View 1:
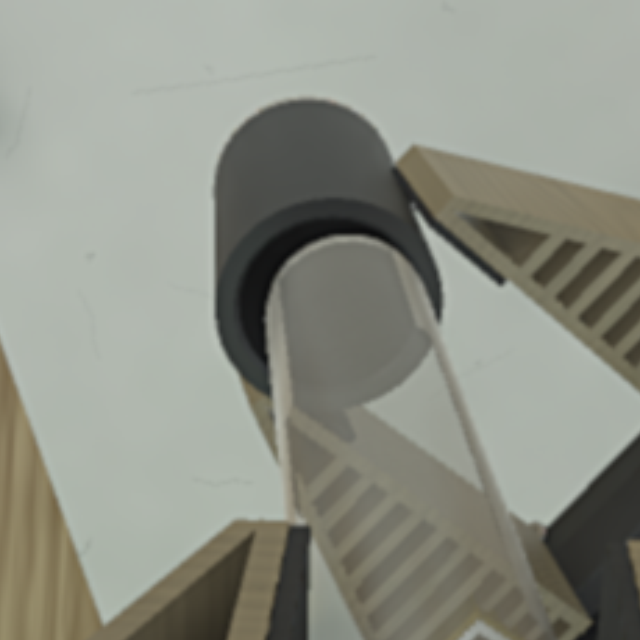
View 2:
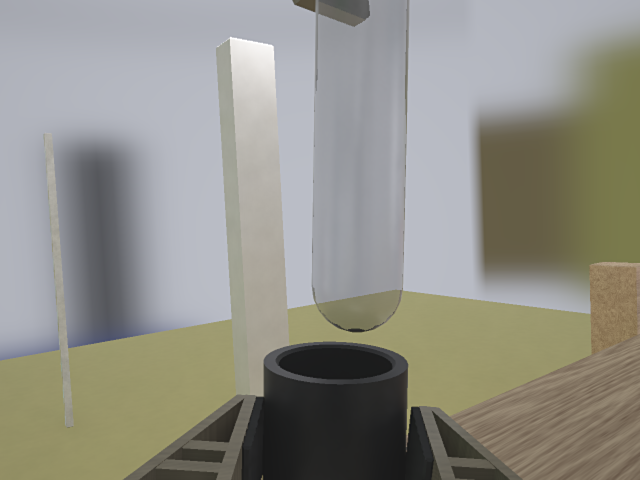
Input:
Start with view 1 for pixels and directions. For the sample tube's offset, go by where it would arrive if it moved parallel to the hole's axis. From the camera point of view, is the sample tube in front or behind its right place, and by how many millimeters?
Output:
In front, 4 mm

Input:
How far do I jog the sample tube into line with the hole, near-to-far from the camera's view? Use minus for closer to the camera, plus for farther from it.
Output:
+4 mm

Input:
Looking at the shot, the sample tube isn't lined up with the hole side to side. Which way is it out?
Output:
Right

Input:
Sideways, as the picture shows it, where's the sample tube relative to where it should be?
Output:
Too far right

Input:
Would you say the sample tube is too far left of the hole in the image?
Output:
No
